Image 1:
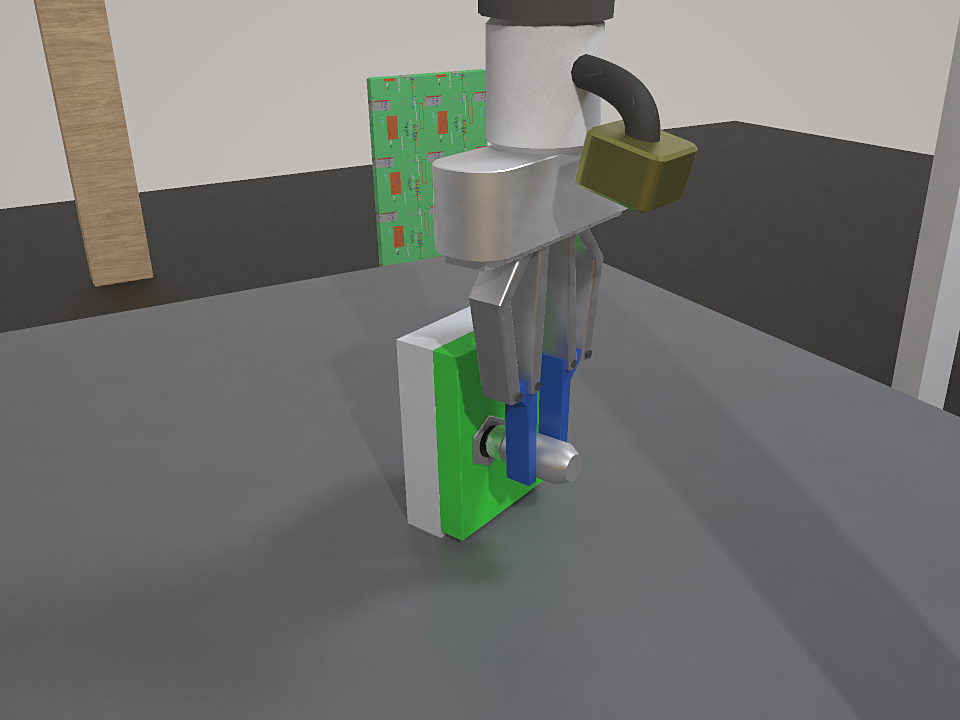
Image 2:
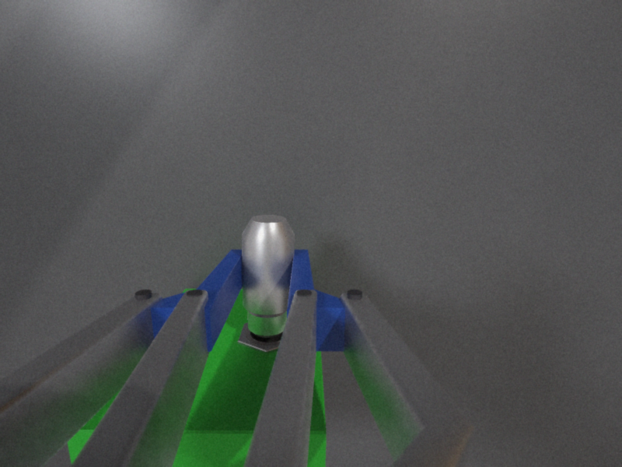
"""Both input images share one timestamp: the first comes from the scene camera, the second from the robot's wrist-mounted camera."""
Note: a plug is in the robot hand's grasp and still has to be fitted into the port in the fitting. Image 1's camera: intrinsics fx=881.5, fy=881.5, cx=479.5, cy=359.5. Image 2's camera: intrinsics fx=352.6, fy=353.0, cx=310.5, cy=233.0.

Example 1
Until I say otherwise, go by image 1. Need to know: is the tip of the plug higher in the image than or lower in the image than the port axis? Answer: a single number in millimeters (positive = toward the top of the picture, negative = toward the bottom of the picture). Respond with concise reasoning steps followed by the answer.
Tip at [493, 439], port at [489, 441]
Gap along the axis ≈ 1.5 mm
Pushed straight in, it lands at [490, 438]
Its miss has a component of 2.6 px toward the top of the picture
Scale that way ≈ 1.85 px/mm
Offset = 2.6 / 1.85 = 1.4 mm
Answer: 1.4

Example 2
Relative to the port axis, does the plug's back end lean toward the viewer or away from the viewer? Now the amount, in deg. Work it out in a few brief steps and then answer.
Tip at [493, 439]
50 mm back along its center line: [569, 466]
If it were straight, that would be at [570, 467]
The difference has a component of 1.7 px toward the viewer
At about 0.91 px/mm, that's 1.7 / 0.91 = 1.9 mm
Its back end leans asin(1.9 / 50) = 2° that way, so its tip points away from the viewer
Answer: Toward, 2°

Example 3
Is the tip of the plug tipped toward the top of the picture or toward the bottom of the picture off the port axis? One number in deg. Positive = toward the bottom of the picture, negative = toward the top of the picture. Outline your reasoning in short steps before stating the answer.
Tip at [493, 439]
50 mm back along its center line: [569, 466]
If it were straight, that would be at [570, 467]
The difference has a component of 0.7 px toward the top of the picture
At about 1.97 px/mm, that's 0.7 / 1.97 = 0.4 mm
Its back end leans asin(0.4 / 50) = 0° that way
Answer: 0
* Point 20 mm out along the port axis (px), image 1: [519, 452]
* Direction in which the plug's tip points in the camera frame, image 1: [-0.77, -0.22, 0.60]
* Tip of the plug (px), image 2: [267, 330]
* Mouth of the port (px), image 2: [269, 331]
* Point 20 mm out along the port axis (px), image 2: [269, 291]
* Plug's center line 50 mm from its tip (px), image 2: [268, 225]
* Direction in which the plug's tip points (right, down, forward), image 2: [-0.04, 0.96, 0.28]
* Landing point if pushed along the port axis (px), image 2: [267, 333]
